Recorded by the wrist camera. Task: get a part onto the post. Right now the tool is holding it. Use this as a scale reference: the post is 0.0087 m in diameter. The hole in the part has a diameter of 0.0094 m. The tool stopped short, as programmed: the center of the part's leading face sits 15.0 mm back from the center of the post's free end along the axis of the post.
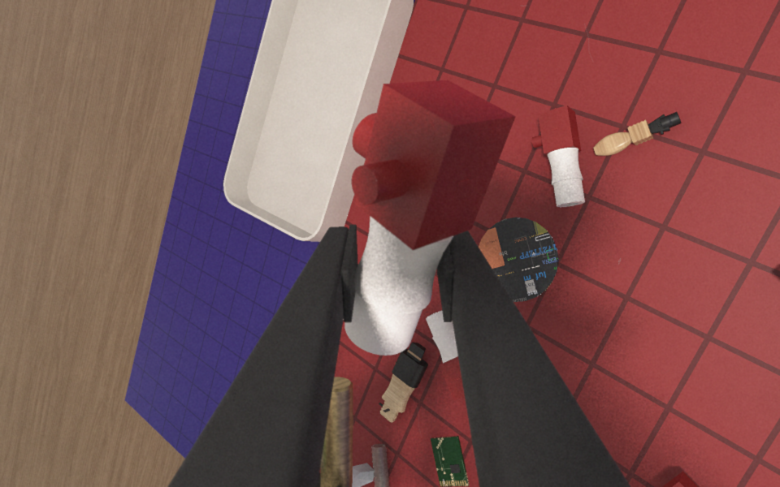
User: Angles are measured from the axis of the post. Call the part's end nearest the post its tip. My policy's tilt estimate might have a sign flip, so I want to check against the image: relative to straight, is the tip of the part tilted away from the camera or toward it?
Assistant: The tip is tilted away from the camera.
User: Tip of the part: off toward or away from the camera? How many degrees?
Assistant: Away, 25°
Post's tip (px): [336, 382]
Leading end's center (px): [378, 330]
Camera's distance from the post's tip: 14.6 cm
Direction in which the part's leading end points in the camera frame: [-0.24, 0.80, 0.55]
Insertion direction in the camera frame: [-0.02, 0.99, 0.16]
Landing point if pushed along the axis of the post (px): [377, 384]
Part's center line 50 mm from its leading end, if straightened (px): [381, 133]
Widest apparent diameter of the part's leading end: 68 px
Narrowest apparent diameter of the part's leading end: 46 px
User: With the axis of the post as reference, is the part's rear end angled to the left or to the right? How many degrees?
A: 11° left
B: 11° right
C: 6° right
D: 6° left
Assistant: B
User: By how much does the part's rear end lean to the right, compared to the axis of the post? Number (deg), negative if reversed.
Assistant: 11
